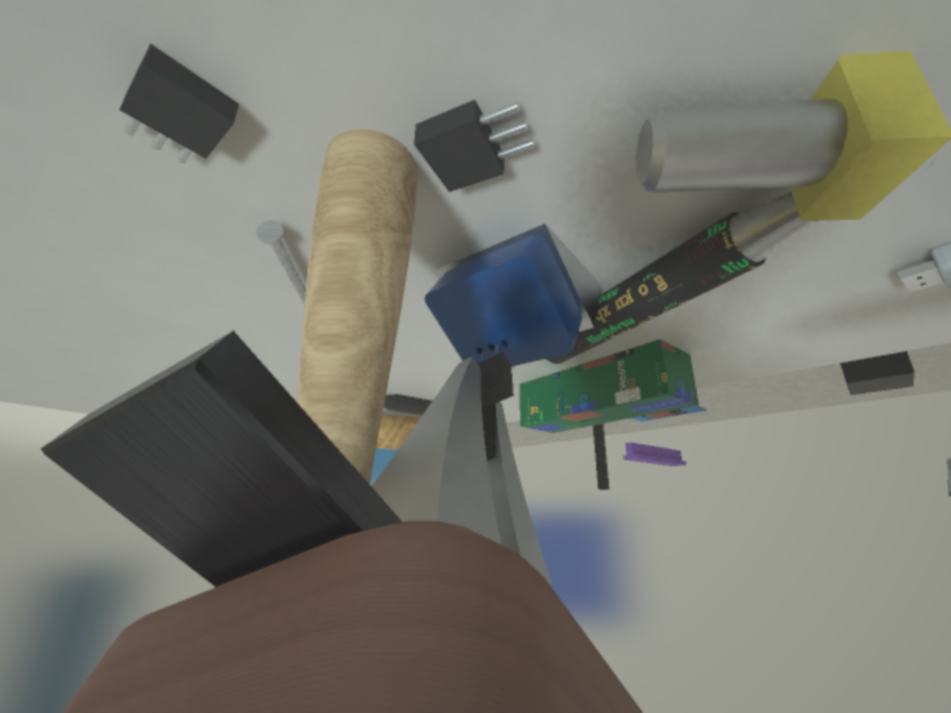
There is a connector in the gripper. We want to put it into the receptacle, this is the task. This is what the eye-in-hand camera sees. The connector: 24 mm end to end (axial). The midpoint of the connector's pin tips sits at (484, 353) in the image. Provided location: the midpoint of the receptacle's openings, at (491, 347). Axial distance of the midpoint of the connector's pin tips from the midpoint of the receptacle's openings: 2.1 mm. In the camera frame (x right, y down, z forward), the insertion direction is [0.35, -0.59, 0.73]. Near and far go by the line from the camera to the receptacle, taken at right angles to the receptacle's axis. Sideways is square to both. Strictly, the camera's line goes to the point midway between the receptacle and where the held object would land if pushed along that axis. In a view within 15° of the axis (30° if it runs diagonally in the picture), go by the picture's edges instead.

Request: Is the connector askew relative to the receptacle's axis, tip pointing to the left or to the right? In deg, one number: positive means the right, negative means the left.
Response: -17
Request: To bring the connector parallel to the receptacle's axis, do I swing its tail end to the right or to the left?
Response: Left
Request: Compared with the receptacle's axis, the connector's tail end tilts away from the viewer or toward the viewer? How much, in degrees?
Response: Toward, 11°
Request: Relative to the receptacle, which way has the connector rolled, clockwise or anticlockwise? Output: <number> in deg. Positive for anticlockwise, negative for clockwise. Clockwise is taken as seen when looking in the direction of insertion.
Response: 0
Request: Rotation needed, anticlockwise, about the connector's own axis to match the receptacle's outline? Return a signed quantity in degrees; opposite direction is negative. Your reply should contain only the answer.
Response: 0
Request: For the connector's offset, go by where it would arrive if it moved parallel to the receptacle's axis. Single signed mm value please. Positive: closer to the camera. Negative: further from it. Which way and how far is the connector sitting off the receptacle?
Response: -2
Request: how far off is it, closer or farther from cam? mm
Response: farther, 2 mm
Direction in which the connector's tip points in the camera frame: [0.01, -0.58, 0.81]
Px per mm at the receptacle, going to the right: 3.0
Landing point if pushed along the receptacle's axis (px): (486, 349)
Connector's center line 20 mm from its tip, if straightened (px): (461, 392)
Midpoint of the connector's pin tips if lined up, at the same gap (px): (489, 351)
